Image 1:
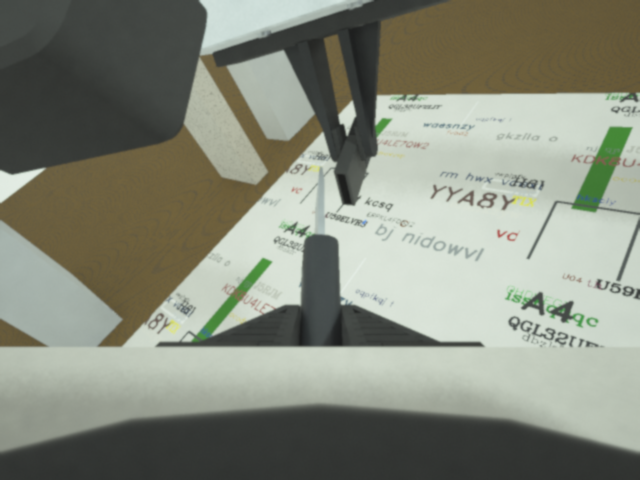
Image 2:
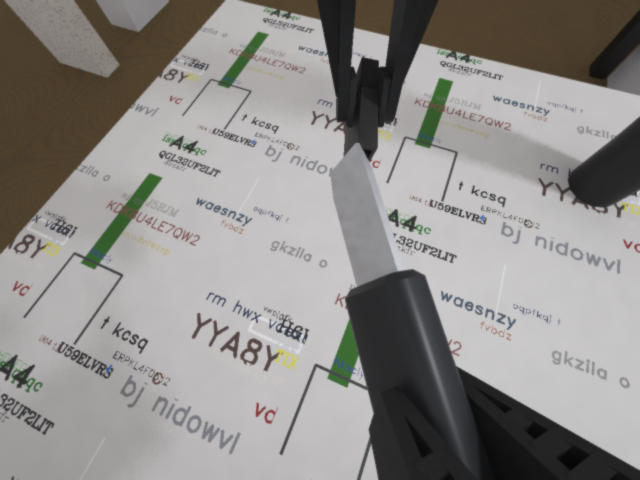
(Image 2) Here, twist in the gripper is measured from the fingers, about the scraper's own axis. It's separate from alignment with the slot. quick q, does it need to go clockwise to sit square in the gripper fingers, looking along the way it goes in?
no
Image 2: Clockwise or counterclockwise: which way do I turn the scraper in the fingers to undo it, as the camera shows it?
counterclockwise
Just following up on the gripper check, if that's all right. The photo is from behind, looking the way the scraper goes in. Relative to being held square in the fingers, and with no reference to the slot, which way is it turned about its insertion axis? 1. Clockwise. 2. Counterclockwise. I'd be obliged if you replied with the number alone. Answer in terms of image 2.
1
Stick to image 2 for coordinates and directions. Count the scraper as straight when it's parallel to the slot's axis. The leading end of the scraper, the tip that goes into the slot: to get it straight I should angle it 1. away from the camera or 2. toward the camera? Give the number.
1
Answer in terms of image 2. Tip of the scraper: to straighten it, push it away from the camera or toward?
Away
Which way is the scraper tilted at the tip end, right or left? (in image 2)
Left
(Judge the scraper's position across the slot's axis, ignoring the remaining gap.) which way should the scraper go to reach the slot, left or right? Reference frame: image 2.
right
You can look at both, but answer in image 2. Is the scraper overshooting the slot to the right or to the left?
left
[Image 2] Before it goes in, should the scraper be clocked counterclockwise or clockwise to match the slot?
counterclockwise
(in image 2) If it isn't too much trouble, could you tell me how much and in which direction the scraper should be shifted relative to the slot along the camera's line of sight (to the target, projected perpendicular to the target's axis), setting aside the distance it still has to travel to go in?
11.5 mm away from the camera
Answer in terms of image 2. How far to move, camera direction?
11.5 mm away from the camera.
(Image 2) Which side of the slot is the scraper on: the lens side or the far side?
the lens side
